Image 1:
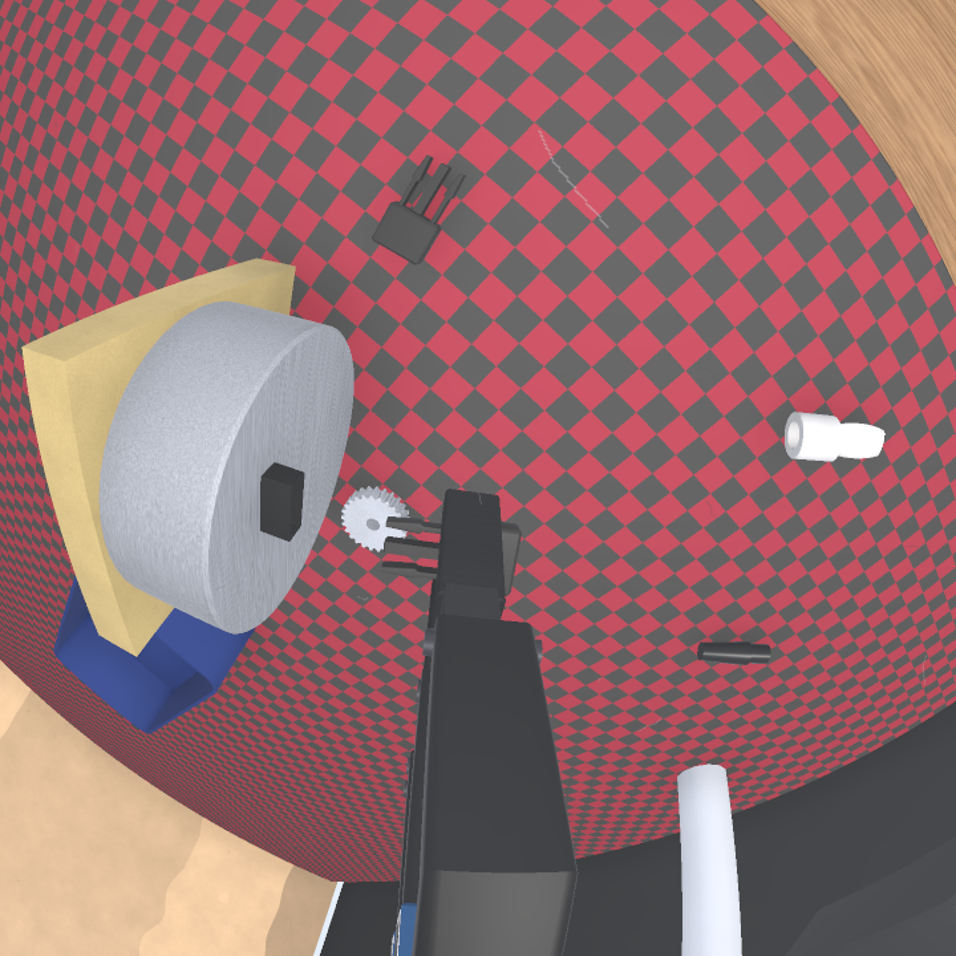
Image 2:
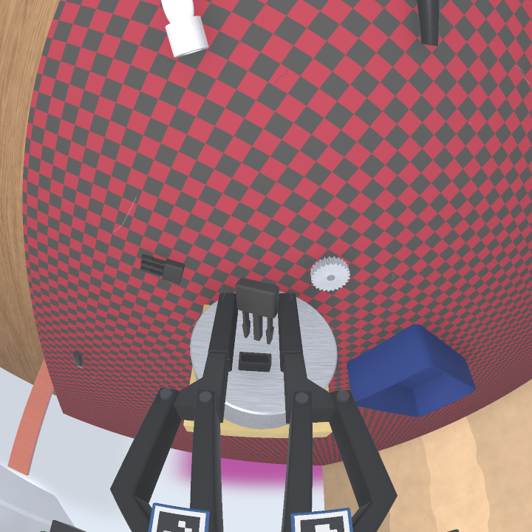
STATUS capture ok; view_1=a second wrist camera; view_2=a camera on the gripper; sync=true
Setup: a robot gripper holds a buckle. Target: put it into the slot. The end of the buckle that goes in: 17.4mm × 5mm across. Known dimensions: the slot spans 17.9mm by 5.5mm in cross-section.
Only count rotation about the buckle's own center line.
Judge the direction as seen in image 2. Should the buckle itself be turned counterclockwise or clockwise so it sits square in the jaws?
Counterclockwise
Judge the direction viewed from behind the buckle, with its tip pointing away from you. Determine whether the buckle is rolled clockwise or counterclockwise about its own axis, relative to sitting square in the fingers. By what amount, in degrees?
Clockwise, 20°
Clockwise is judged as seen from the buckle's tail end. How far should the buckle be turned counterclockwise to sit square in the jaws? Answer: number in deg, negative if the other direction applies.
20
